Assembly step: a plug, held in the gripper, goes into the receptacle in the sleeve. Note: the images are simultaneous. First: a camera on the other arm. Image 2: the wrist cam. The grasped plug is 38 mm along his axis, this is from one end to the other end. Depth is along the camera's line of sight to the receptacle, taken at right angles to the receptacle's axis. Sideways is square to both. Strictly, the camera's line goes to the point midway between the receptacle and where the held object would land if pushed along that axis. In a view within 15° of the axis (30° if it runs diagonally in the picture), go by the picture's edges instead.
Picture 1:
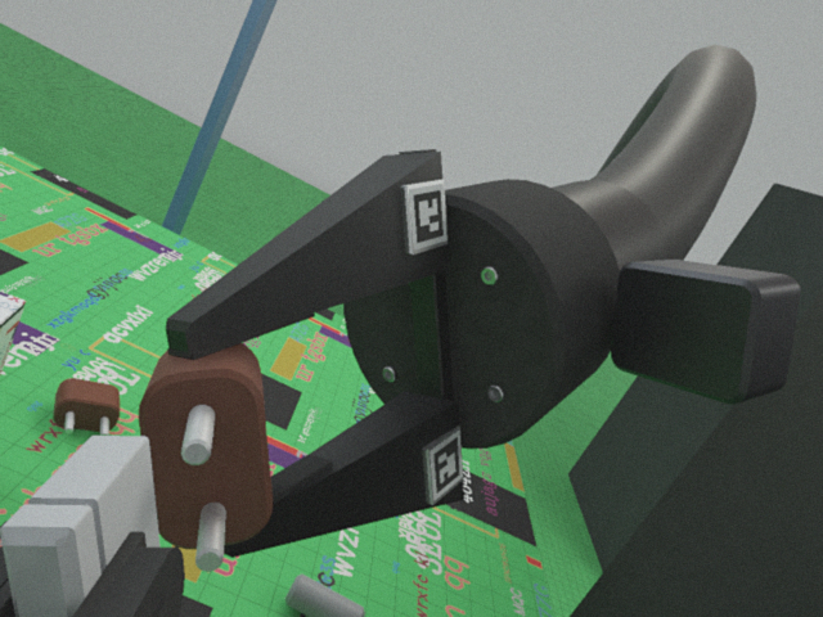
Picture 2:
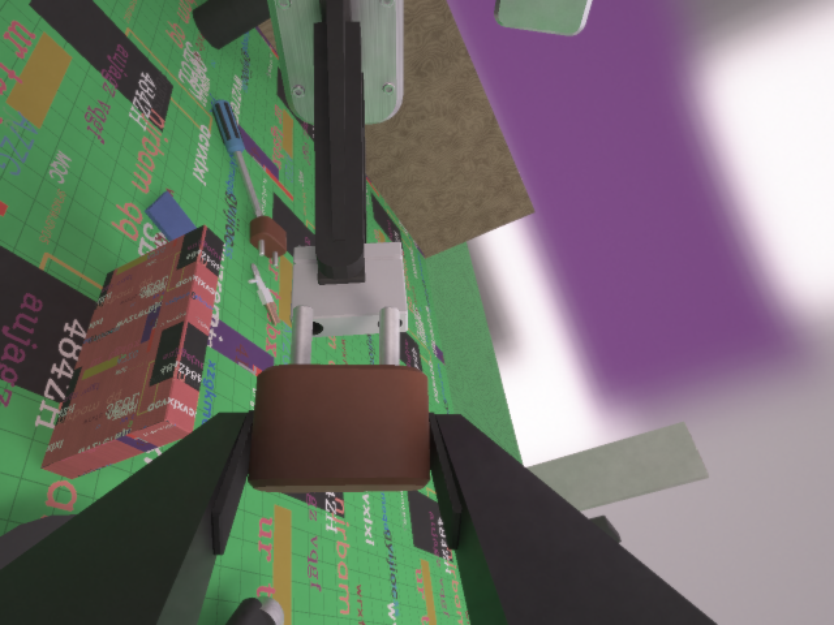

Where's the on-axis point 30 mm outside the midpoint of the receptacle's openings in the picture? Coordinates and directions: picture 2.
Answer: (353, 444)

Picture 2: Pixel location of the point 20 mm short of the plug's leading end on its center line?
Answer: (343, 396)

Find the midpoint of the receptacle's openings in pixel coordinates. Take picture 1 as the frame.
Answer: (129, 515)

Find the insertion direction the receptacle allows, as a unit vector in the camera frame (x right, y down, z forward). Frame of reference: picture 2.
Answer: [-0.09, -0.81, 0.58]

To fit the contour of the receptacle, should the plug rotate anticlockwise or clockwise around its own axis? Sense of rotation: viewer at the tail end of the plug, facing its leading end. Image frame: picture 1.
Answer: Anticlockwise

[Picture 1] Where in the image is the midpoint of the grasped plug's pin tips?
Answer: (202, 508)

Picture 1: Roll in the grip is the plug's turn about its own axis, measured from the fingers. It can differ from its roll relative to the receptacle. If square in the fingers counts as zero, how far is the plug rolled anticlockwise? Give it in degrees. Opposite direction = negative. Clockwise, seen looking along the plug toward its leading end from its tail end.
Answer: +3

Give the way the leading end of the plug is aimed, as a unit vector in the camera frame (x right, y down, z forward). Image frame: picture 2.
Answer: [-0.02, -0.93, 0.36]

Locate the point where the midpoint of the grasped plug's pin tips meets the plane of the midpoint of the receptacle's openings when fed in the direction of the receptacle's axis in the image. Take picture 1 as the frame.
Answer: (198, 517)

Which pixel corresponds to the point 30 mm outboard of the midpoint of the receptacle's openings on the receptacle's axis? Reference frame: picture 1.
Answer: (192, 426)

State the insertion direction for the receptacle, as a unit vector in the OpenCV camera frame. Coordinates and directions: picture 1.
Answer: [0.00, 0.28, -0.96]

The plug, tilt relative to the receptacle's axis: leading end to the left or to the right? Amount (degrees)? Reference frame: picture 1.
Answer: 10 degrees right

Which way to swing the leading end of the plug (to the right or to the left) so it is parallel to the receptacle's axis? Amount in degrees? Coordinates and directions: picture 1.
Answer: 10 degrees left

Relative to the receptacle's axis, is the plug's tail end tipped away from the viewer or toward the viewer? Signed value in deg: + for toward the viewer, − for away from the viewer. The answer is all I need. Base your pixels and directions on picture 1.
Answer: -11

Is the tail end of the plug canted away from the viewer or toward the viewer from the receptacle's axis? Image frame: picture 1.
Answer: Away

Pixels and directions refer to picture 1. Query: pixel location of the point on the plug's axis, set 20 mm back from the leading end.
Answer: (209, 454)

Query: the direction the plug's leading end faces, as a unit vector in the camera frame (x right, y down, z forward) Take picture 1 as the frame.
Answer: [0.24, 0.22, -0.94]

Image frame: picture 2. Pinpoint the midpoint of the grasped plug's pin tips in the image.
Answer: (346, 308)

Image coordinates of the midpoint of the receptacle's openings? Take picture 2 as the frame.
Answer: (350, 326)

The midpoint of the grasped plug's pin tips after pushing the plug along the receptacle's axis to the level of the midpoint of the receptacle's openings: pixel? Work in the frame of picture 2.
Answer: (346, 300)

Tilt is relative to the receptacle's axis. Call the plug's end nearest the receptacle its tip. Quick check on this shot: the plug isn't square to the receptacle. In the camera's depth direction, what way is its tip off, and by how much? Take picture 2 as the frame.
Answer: Toward the camera, 14°

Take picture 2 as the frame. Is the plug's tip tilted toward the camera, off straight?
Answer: Yes.
